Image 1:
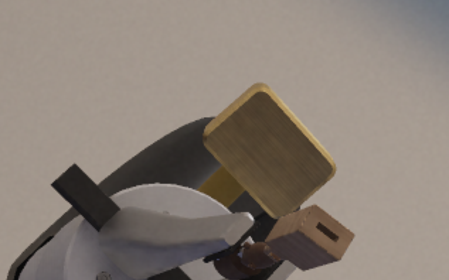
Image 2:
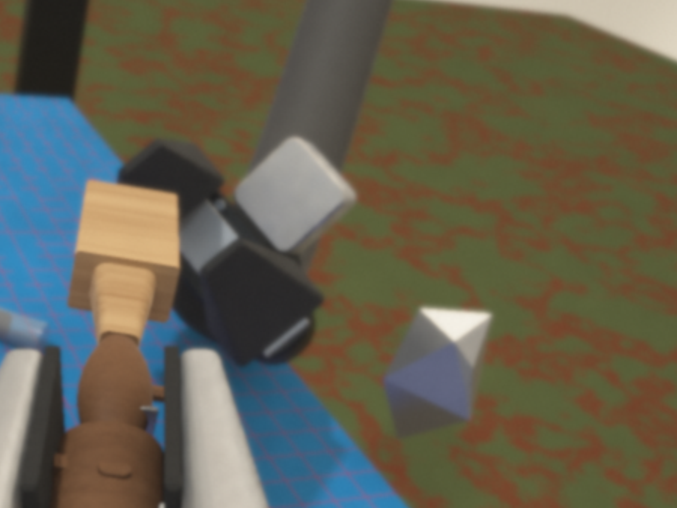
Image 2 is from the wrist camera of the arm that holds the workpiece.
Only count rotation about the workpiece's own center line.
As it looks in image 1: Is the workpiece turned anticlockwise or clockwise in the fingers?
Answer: anticlockwise

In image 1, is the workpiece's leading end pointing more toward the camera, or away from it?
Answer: toward
